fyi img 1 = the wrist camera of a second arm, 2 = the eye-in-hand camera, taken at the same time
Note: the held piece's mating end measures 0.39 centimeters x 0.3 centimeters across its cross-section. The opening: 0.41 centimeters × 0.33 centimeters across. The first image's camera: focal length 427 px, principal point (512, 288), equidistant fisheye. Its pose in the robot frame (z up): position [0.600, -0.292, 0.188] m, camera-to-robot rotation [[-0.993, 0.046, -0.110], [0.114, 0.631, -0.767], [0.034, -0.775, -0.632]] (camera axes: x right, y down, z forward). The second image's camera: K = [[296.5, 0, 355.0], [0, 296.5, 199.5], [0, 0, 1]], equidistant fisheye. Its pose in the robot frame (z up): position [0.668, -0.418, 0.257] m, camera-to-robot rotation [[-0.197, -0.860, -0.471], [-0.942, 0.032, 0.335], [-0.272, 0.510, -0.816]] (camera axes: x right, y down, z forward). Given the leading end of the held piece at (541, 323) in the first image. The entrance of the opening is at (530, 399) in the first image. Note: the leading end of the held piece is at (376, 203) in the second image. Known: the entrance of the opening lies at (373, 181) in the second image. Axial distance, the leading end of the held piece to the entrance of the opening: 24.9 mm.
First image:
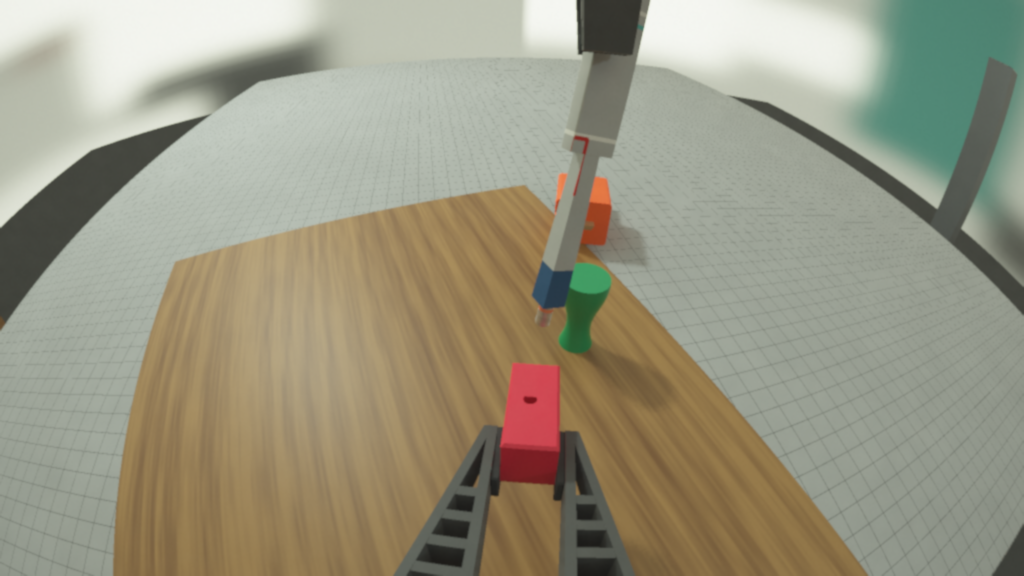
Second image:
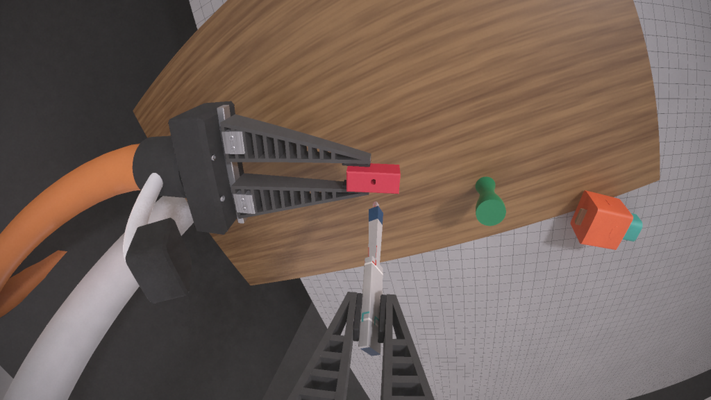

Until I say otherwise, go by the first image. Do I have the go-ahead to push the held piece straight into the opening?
Not yet. Tilt the held piece's rear end 10° to the left, pivoting on its tip. Roll it 30° clockwise, as seen from its rear end. Shift the held piece 1.8 mm to the left and 2.3 mm nearer to the camera. Then guide it straight in.
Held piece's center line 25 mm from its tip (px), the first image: (565, 234)
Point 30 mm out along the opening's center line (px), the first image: (535, 310)
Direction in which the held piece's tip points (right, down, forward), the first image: [-0.19, 0.86, 0.47]
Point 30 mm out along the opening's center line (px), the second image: (372, 205)
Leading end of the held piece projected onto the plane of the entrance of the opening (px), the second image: (377, 184)
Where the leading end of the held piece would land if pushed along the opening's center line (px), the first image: (536, 394)
